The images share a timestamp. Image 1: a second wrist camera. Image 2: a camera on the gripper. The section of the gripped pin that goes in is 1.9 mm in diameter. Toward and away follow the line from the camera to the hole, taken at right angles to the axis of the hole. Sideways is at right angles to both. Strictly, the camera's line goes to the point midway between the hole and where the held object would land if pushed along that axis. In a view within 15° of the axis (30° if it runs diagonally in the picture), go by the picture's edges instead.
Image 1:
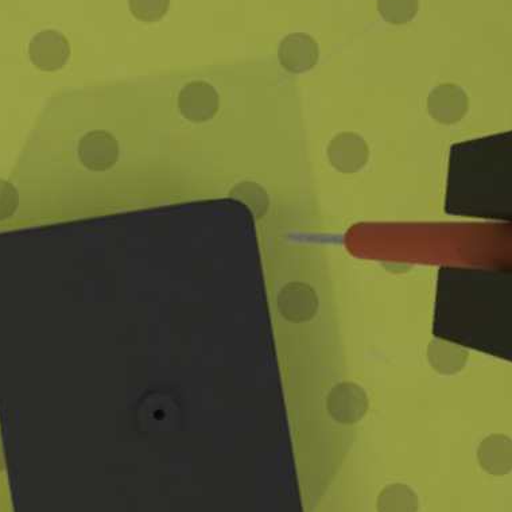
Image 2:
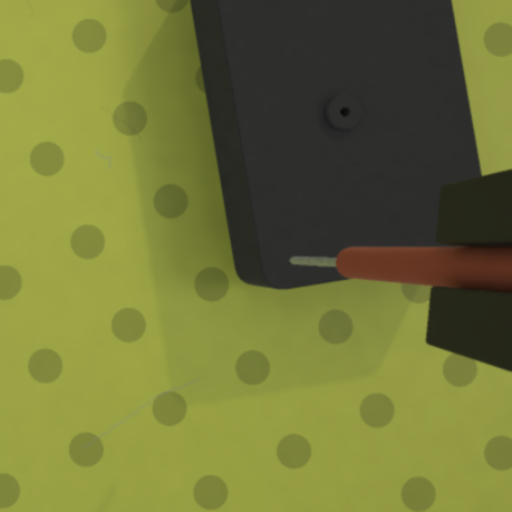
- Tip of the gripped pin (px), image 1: (285, 236)
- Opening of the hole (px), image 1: (159, 414)
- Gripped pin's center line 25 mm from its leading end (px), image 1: (341, 239)
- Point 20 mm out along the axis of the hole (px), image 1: (183, 437)
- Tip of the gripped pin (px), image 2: (290, 260)
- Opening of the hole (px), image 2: (345, 111)
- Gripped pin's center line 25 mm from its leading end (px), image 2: (334, 262)
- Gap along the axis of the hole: 17 mm
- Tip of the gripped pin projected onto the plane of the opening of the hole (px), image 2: (266, 259)
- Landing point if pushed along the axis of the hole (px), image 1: (255, 235)
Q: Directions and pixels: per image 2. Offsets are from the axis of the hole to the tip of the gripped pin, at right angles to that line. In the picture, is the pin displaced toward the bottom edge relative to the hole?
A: Yes
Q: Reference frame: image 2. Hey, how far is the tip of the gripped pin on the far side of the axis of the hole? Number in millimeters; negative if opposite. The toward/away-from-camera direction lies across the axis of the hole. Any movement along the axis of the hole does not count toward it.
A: -29
